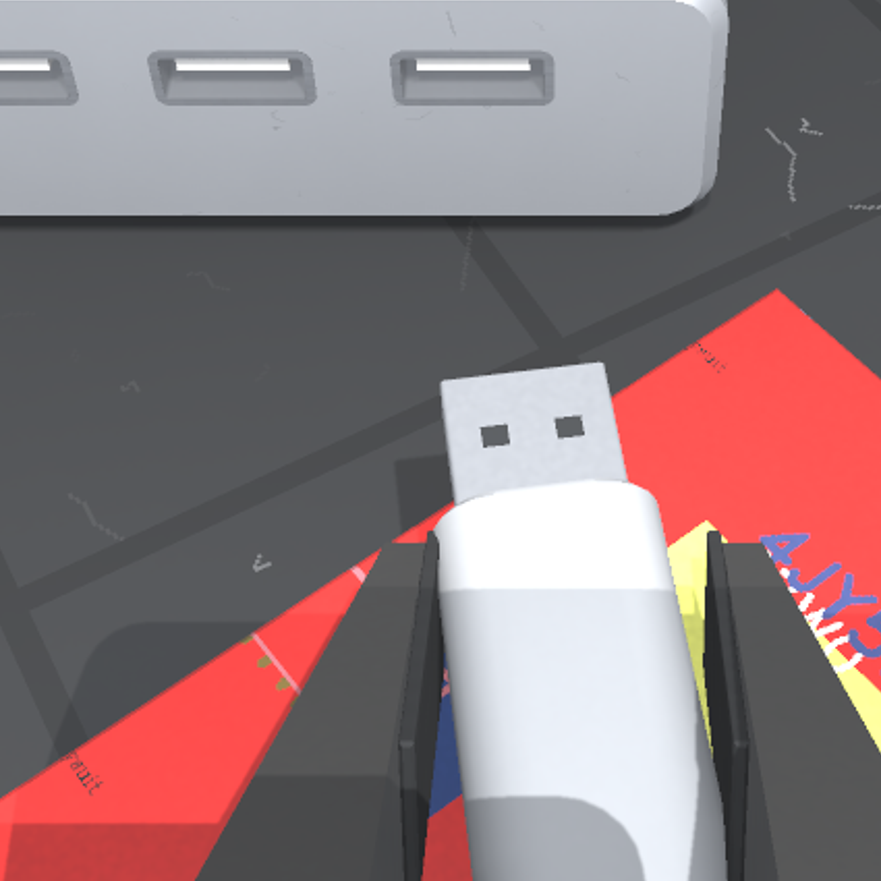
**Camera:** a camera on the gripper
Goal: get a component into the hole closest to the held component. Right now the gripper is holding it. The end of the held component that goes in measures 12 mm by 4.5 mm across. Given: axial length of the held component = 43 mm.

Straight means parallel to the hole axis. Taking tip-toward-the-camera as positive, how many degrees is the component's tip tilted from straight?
-1.6 degrees

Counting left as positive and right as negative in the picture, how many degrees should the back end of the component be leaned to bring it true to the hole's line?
8.4°

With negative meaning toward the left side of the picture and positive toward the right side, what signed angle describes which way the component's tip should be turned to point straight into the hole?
+8.4°

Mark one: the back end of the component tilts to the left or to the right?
right

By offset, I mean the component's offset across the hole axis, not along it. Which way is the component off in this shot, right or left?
It's off to the right.

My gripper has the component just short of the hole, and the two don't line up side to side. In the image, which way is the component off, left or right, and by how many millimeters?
Right, 4.8 mm

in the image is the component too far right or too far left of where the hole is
too far right

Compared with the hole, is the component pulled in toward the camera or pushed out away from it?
Pulled in
